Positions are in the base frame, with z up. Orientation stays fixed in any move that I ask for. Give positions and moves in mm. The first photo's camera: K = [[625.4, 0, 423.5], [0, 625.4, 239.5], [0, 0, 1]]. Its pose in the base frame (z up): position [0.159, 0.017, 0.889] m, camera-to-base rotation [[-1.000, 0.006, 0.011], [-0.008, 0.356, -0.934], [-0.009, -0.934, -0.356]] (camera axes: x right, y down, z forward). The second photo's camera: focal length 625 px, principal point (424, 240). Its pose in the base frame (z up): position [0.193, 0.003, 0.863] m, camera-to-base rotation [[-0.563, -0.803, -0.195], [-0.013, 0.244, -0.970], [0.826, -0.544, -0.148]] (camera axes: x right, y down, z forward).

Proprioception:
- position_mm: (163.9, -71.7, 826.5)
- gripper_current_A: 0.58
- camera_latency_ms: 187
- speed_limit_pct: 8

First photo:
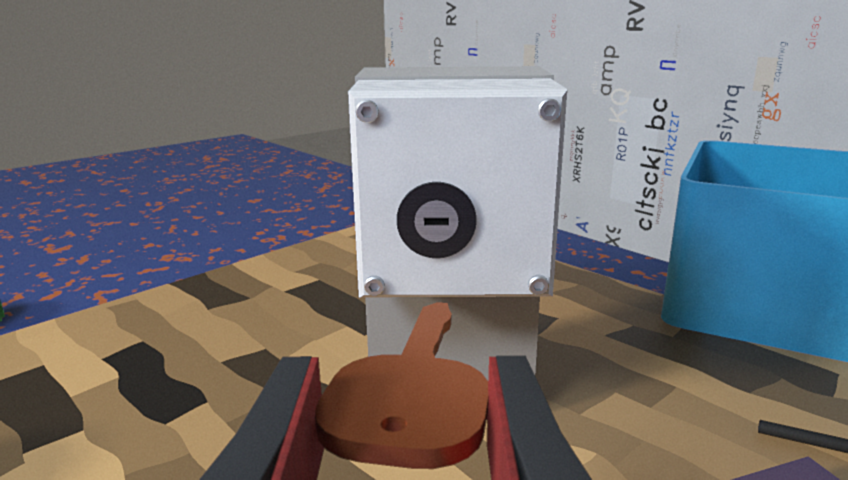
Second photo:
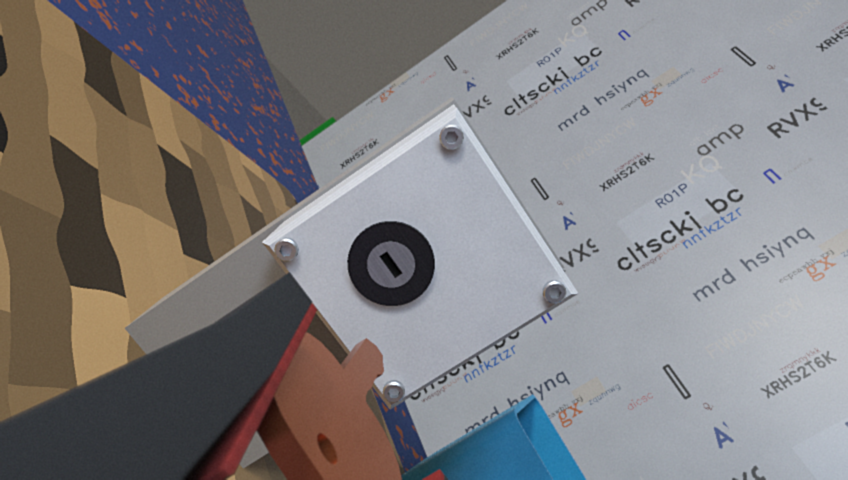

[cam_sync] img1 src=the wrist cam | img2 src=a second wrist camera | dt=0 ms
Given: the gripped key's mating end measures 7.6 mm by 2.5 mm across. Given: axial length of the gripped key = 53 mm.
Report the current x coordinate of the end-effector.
163.9 mm
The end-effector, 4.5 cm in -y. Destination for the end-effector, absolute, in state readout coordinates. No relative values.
(163.9, -116.7, 826.5)
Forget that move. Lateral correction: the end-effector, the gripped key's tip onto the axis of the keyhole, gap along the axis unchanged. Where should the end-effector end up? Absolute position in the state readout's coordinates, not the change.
(164.6, -71.7, 826.2)
